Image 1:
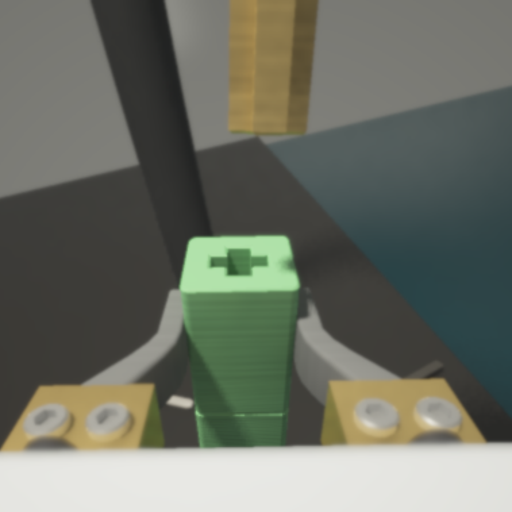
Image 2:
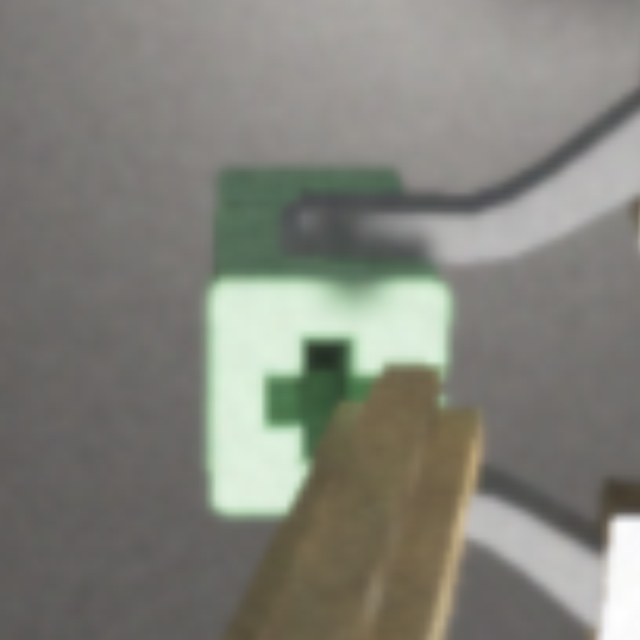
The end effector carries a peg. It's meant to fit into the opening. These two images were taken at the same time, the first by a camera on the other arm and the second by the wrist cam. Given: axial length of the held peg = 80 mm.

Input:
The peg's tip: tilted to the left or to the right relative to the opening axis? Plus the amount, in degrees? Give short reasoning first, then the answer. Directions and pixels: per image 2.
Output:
Tip at x=409, y=432
30 mm back along its center line: x=370, y=546
If it were straight, that would be at x=444, y=566
The difference has a component of 69.4 px to the left
At about 14.95 px/mm, that's 69.4 / 14.95 = 4.6 mm
Its tail end leans asin(4.6 / 30) = 9° that way, so its tip points to the right
=> right, 9°
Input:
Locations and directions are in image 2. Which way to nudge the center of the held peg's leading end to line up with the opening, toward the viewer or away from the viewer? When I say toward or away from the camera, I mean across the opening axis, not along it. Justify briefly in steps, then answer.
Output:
Image 2: tip at x=409, y=432, opening at x=327, y=400
Image 1: tip at x=266, y=133, opening at x=239, y=259
Let g be the gap along the axis, d the offset away from image 2's camera, and s the offset to the right in image 2
s ≈ 6.5 mm
In image 2 it looks 3.5 mm out along the axis: 0.28 g + 0.96 d - 0.06 s = 3.5
In image 1 it looks 18.7 mm out along the axis: 0.88 g - 0.11 d - 0.46 s = 18.7
Solving: g = 24.3 mm, d = -3.0 mm
=> away
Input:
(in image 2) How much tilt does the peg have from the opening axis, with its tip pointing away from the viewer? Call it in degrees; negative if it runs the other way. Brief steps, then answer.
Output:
Tip at x=409, y=432
30 mm back along its center line: x=370, y=546
If it were straight, that would be at x=444, y=566
The difference has a component of 32.4 px toward the viewer
At about 14.09 px/mm, that's 32.4 / 14.09 = 2.3 mm
Its tail end leans asin(2.3 / 30) = 4° that way, so its tip points away from the viewer
=> +4
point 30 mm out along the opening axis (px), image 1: x=236, y=86
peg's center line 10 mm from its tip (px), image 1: x=270, y=54
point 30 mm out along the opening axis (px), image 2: x=342, y=508
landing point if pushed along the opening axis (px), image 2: x=389, y=352
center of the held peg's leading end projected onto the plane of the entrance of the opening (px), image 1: x=263, y=273
